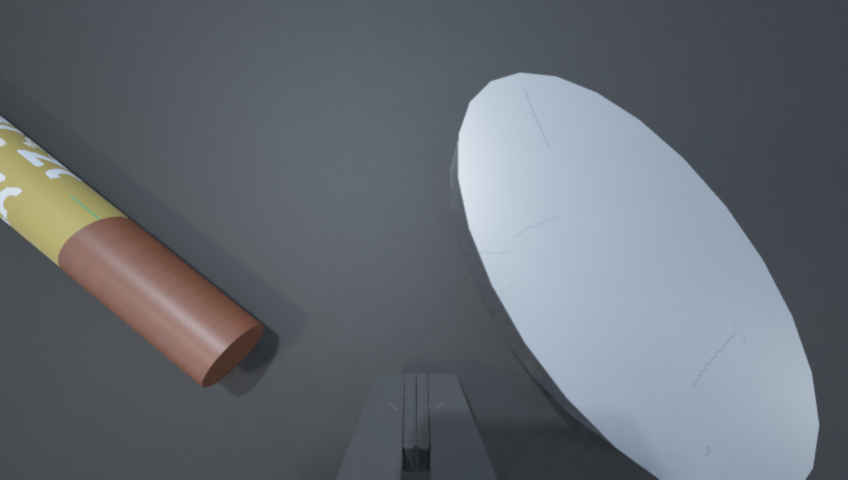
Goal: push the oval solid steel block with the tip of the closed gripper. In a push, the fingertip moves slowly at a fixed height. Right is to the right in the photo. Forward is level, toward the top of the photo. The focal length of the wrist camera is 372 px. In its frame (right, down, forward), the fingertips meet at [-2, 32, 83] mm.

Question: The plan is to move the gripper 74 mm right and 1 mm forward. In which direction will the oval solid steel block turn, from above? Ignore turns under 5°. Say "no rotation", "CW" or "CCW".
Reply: CCW

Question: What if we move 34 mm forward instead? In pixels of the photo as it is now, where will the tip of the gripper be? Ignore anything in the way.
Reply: [418, 235]

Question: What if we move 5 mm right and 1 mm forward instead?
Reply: [440, 377]
